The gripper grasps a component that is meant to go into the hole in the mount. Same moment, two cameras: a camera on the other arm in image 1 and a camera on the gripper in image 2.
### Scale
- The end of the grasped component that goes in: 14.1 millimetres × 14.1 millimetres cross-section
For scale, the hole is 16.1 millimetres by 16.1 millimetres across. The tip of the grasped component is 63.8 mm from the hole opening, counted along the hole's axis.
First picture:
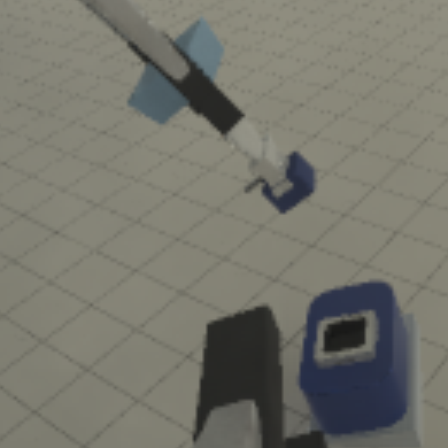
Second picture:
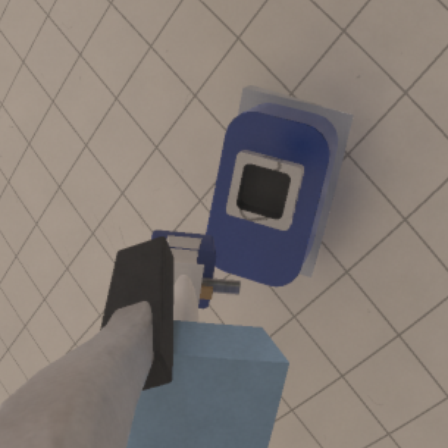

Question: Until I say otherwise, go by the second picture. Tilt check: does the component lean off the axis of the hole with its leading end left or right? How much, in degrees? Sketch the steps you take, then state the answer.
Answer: Leading end at (180, 259)
50 mm back along its center line: (181, 393)
If it were straight, that would be at (66, 366)
The difference has a component of 107.8 px right
At about 5.81 px/mm, that's 107.8 / 5.81 = 18.6 mm
Its tail end leans asin(18.6 / 50) = 22° that way, so its leading end points left
Final answer: Left, 22°
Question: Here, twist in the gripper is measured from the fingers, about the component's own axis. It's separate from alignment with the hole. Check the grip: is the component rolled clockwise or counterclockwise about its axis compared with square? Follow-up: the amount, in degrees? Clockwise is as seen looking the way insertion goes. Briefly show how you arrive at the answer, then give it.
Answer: Across its leading end, its midline runs from (151, 256) to (209, 261)
Square in the fingers, that would run from (152, 268) to (207, 249)
So it's rolled about 26° clockwise
Final answer: Clockwise, 26°
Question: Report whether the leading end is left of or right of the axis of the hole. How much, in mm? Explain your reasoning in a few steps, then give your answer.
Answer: Leading end at (180, 259), hole at (263, 191)
Gap along the axis ≈ 63.8 mm
Pushed straight in, it lands at (251, 189)
Its miss has a component of 11.3 px left
Scale that way ≈ 2.99 px/mm
Offset = 11.3 / 2.99 = 3.8 mm
Final answer: Left, 3.8 mm
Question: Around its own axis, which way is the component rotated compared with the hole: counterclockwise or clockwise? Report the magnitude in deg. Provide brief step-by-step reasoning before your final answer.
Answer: Across its leading end, its midline runs from (151, 256) to (209, 261)
Matched to the hole, that would run from (151, 254) to (208, 263)
So it's rolled about 3° counterclockwise
Final answer: Counterclockwise, 3°
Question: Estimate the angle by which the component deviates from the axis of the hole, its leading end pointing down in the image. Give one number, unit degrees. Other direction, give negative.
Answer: -3
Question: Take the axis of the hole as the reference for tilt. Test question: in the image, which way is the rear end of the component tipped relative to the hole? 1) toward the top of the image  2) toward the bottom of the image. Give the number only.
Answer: 2
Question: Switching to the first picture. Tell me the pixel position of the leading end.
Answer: (299, 192)
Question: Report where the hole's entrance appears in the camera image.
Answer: (344, 335)
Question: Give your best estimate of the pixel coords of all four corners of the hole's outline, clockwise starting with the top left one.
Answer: (325, 324), (366, 316), (365, 346), (322, 354)
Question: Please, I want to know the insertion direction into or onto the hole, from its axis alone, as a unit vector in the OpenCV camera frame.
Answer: [0.36, 0.82, 0.45]
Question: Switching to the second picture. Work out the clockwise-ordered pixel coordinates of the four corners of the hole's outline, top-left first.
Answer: (244, 161), (292, 174), (281, 221), (234, 207)
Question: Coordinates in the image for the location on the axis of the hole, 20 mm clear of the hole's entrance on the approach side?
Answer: (246, 209)
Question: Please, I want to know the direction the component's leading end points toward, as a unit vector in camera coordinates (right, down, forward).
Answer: [0.02, -0.31, 0.95]
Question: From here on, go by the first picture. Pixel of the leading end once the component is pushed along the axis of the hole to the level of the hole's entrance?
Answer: (354, 333)
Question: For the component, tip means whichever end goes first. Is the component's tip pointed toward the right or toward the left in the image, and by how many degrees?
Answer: Toward the right, 21°
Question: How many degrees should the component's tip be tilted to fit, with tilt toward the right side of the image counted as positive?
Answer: -21°
